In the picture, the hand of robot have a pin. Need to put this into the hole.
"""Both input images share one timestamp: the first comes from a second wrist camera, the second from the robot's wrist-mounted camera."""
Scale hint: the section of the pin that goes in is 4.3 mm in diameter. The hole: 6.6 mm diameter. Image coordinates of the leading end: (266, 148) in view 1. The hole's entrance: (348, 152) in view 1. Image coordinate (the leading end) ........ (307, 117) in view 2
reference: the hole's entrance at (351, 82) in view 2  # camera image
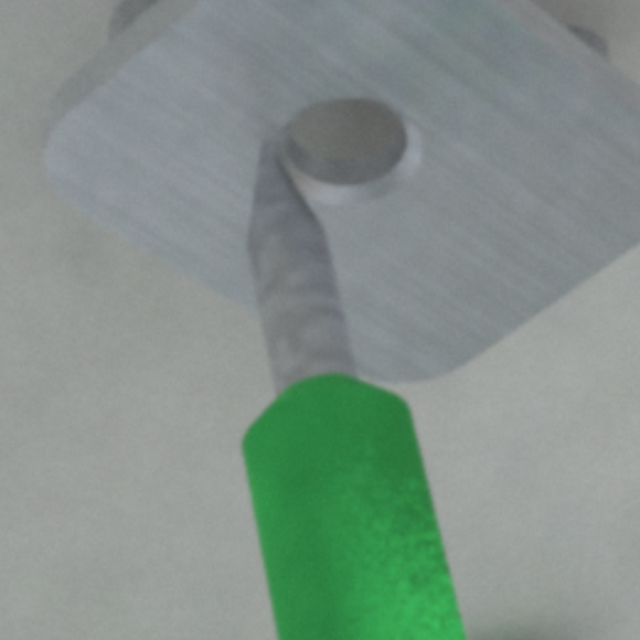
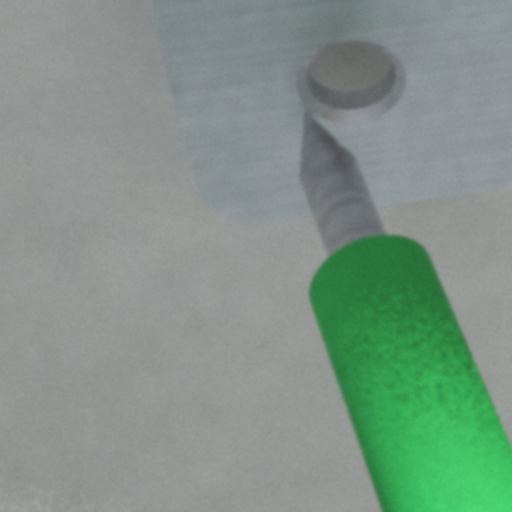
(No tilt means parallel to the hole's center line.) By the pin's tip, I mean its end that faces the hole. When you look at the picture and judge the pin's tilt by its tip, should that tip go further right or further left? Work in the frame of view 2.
The tip should go further right.
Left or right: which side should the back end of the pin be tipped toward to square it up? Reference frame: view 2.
Left
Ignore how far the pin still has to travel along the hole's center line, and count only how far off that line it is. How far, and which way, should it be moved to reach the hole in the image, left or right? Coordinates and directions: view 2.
3.4 mm right
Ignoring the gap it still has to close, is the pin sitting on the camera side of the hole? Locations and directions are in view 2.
No
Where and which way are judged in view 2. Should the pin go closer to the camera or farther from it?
Closer
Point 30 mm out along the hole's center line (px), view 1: (384, 612)
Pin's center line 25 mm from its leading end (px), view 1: (354, 557)
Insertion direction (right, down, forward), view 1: [-0.13, -0.70, 0.70]
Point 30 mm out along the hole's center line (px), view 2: (378, 394)
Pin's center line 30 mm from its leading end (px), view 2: (422, 413)
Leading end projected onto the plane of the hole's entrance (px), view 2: (307, 115)
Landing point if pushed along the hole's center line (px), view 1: (266, 145)
